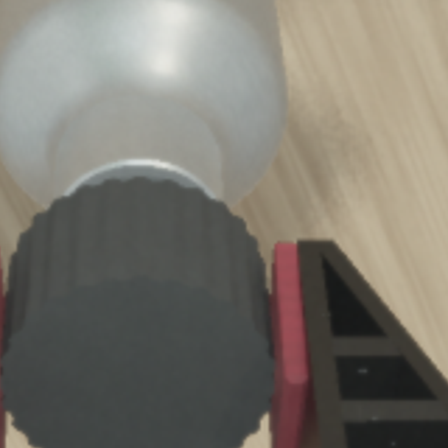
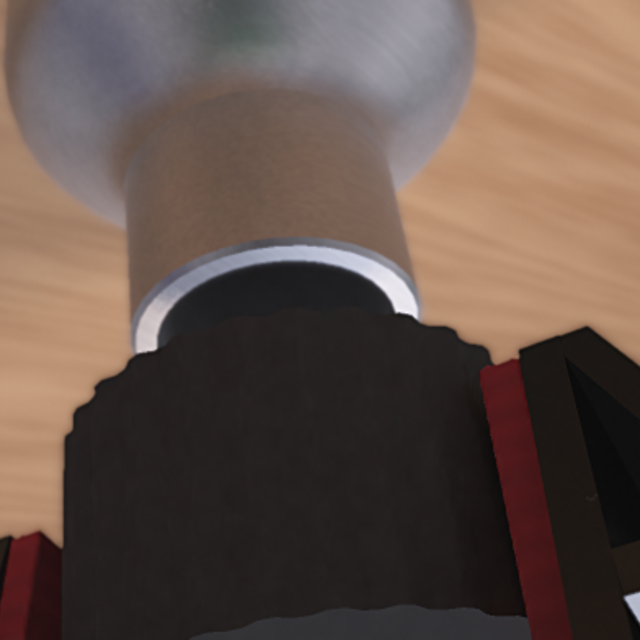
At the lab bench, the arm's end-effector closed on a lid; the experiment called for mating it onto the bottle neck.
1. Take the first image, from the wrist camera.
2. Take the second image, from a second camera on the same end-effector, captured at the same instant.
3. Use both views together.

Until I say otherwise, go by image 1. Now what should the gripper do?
It's lined up and straight, so guide it straight on.
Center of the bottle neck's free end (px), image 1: [138, 233]
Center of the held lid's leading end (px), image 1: [137, 282]
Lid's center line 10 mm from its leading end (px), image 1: [137, 355]
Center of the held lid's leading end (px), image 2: [292, 444]
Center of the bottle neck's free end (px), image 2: [277, 337]
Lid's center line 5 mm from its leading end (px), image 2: [304, 534]
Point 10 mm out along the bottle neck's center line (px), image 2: [299, 500]
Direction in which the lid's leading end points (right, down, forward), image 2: [-0.09, -0.76, 0.64]
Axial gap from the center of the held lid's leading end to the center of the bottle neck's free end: 7.0 mm
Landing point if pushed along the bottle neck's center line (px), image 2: [277, 333]
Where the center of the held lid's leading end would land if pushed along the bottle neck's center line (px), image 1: [137, 235]
